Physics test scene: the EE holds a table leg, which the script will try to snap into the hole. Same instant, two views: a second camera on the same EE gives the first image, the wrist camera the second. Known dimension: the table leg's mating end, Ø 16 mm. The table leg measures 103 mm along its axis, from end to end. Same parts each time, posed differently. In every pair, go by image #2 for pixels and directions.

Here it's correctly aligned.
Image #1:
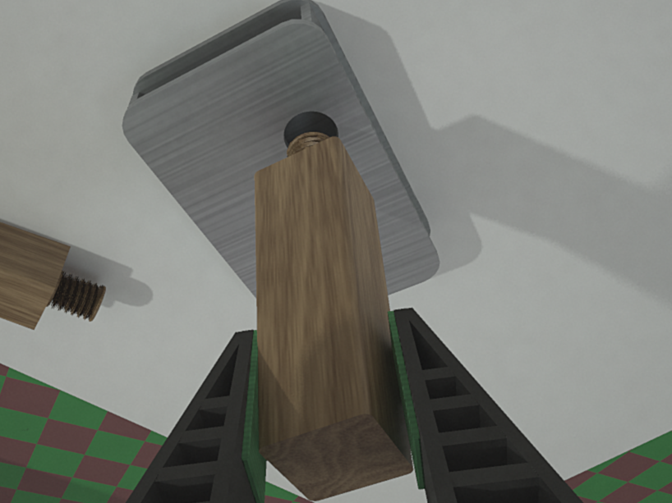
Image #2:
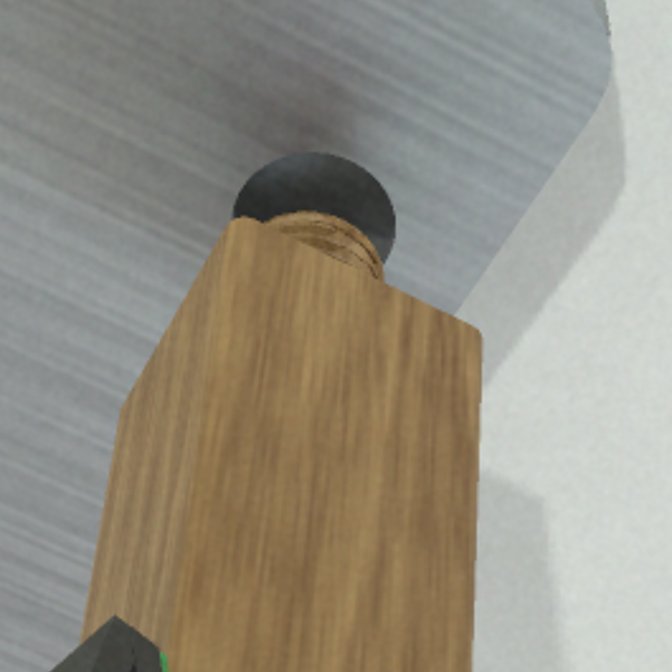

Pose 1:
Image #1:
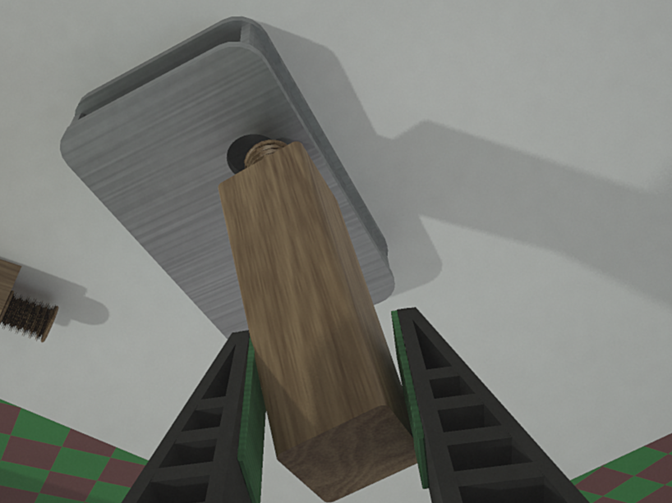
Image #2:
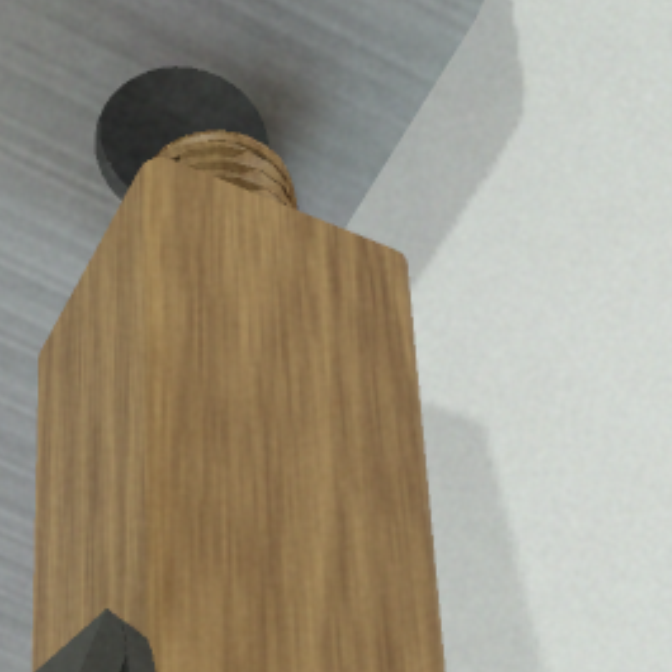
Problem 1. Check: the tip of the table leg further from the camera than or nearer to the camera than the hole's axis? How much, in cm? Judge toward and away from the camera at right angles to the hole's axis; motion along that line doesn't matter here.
0.24 cm further
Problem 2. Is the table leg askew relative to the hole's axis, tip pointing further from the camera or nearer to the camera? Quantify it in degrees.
5° nearer
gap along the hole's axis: 0.35 cm

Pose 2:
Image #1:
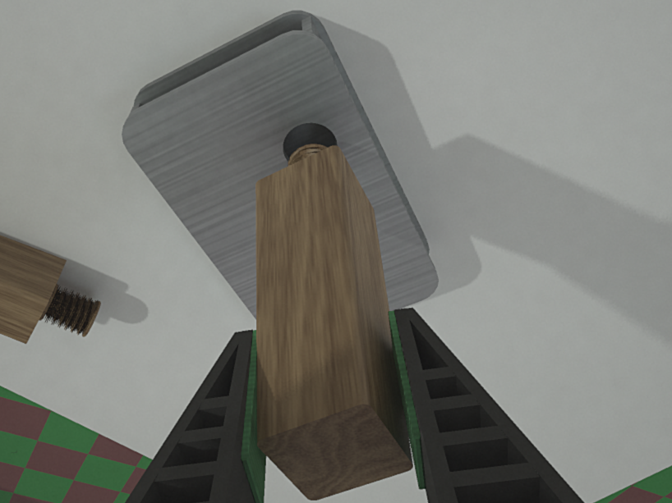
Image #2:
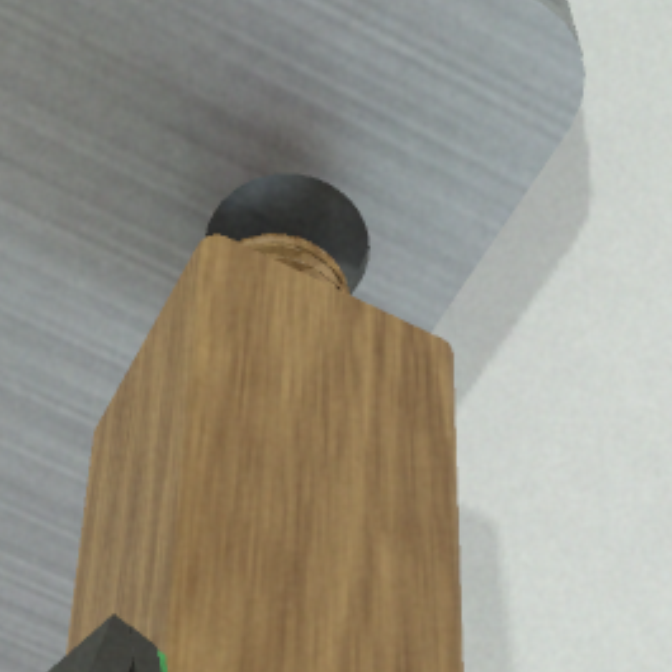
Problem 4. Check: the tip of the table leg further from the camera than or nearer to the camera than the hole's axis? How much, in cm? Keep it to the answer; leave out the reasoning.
0.16 cm further
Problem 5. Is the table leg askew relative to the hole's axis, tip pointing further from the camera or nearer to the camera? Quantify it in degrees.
0°
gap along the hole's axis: 0.81 cm

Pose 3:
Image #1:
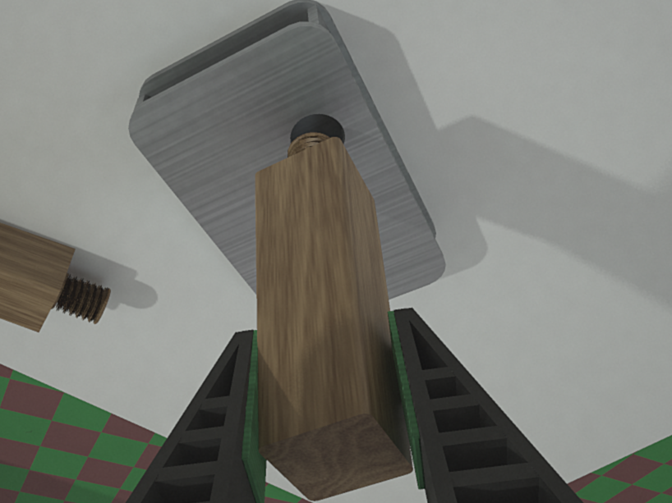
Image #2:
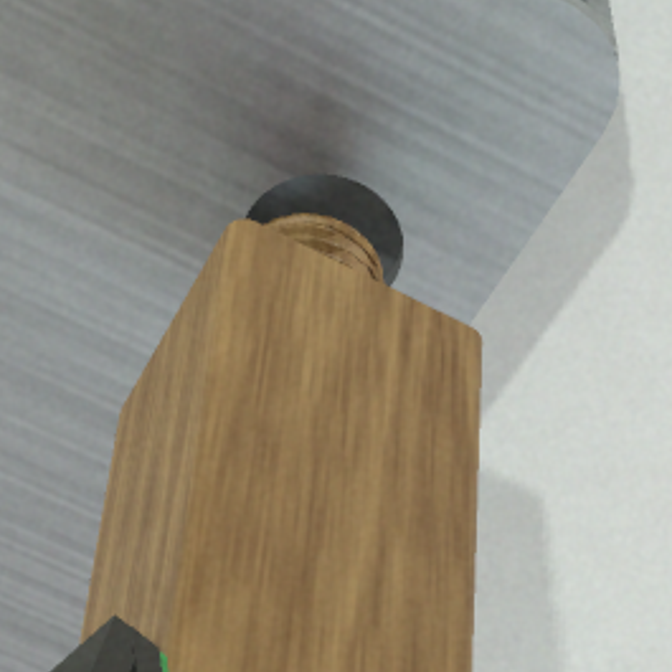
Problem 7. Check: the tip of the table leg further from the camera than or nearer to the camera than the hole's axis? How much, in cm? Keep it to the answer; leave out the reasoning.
0.15 cm nearer
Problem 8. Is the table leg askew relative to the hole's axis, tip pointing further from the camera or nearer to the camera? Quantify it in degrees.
0°
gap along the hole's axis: 0.93 cm

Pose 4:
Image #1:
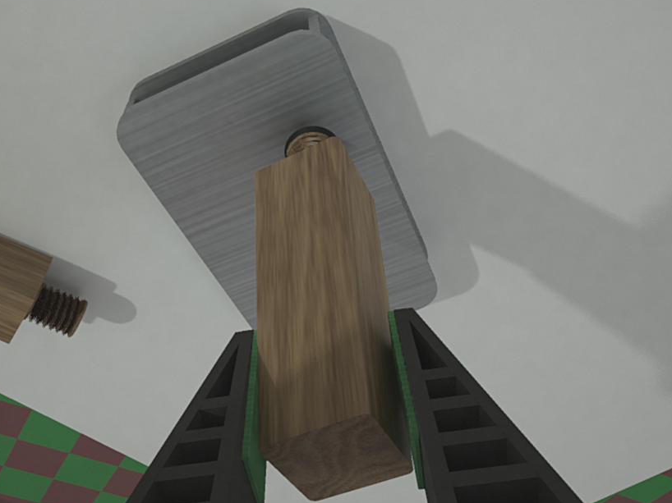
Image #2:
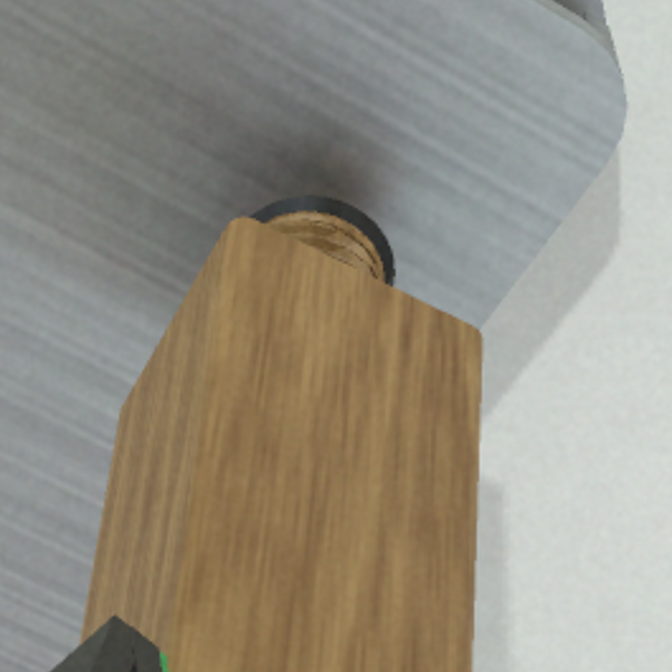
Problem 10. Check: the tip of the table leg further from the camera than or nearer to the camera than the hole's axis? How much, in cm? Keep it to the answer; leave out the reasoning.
0.01 cm nearer
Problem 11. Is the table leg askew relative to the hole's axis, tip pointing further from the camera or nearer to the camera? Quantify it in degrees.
2° nearer
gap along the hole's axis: 0.10 cm
